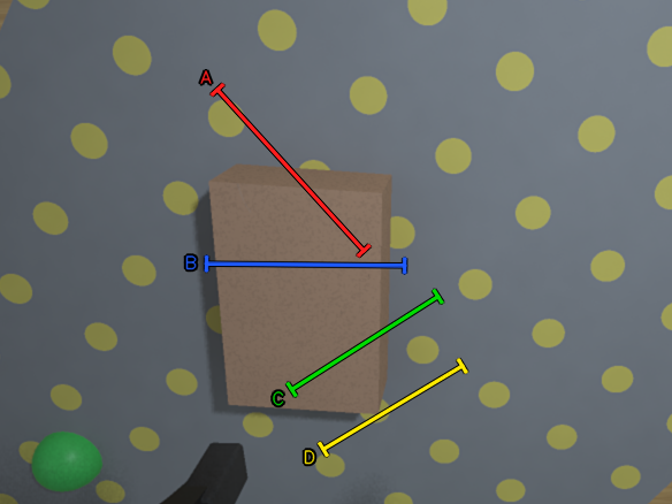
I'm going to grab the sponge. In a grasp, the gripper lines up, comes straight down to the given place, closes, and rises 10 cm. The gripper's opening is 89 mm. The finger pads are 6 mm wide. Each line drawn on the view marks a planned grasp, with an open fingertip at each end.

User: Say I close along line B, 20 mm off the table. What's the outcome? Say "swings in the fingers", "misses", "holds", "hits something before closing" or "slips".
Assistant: holds
